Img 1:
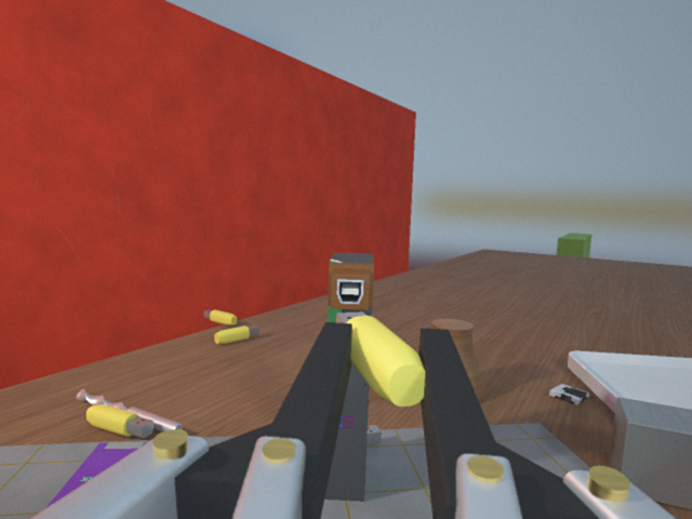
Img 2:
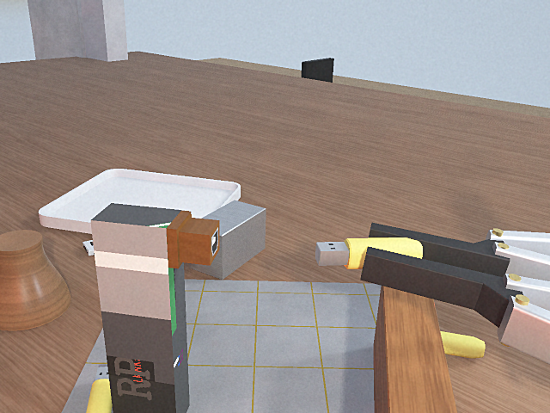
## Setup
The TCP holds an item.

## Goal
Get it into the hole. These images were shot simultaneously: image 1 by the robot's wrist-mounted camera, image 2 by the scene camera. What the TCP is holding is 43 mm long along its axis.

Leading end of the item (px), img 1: [349, 324]
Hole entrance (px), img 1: [350, 291]
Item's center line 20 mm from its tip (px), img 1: [371, 347]
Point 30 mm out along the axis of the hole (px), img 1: [347, 310]
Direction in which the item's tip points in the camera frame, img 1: [-0.27, -0.15, 0.95]
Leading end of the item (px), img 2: [317, 254]
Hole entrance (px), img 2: [214, 242]
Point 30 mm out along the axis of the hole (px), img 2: [285, 250]
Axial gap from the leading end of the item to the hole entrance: 43.0 mm
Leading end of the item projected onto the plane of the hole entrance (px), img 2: [215, 243]
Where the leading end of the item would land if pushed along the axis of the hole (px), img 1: [352, 294]
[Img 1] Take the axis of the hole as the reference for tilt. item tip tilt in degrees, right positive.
-18
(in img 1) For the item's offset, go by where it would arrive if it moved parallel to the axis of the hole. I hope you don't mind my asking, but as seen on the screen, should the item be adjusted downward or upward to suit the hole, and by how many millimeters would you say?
Upward, 0.9 mm
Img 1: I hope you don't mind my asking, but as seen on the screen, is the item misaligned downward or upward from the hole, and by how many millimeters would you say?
Downward, 0.9 mm
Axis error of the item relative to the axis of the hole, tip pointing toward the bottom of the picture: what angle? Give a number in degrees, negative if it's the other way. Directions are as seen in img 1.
-1
